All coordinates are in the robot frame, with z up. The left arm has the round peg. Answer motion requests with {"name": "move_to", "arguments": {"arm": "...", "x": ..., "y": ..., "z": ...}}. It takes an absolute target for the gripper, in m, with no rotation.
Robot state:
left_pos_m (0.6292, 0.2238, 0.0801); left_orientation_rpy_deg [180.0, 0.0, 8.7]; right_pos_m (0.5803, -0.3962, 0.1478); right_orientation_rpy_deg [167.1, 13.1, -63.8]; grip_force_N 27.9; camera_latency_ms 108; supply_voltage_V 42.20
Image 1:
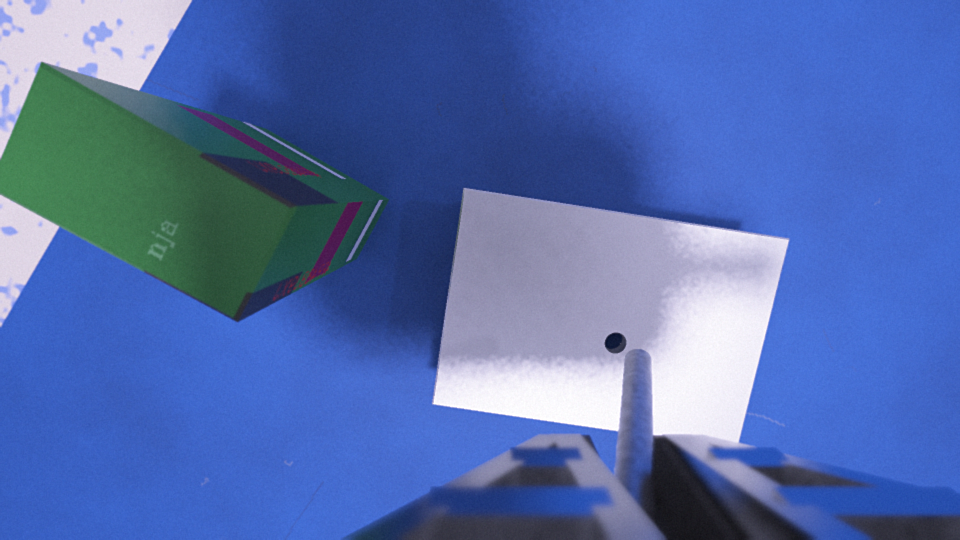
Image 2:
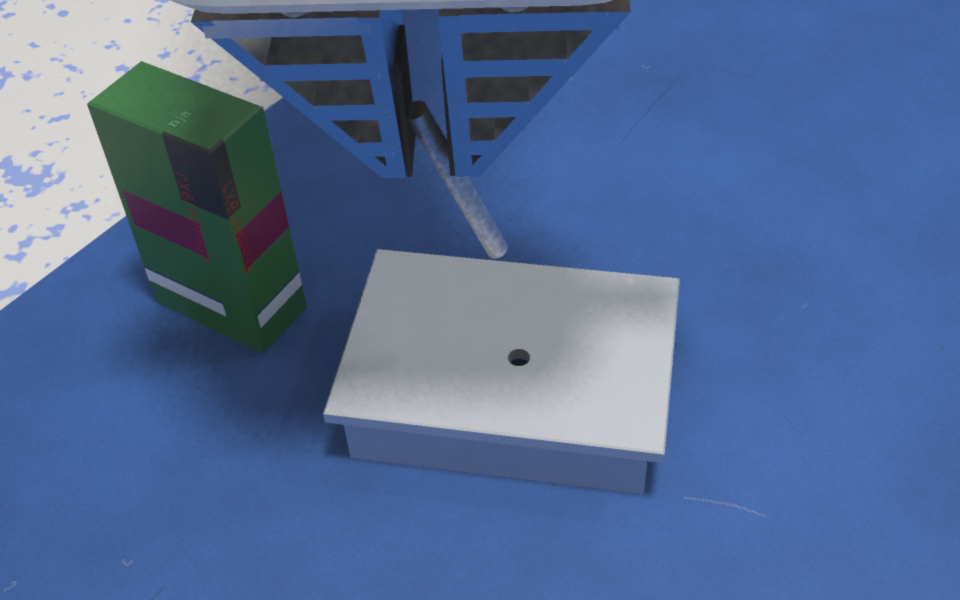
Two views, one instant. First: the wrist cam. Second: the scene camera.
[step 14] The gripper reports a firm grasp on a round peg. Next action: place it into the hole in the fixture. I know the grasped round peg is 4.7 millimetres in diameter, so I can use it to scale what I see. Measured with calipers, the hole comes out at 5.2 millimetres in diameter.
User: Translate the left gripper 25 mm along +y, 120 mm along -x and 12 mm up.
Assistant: {"name": "move_to", "arguments": {"arm": "left", "x": 0.5092, "y": 0.2488, "z": 0.0921}}
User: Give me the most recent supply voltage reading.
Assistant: 42.20 V
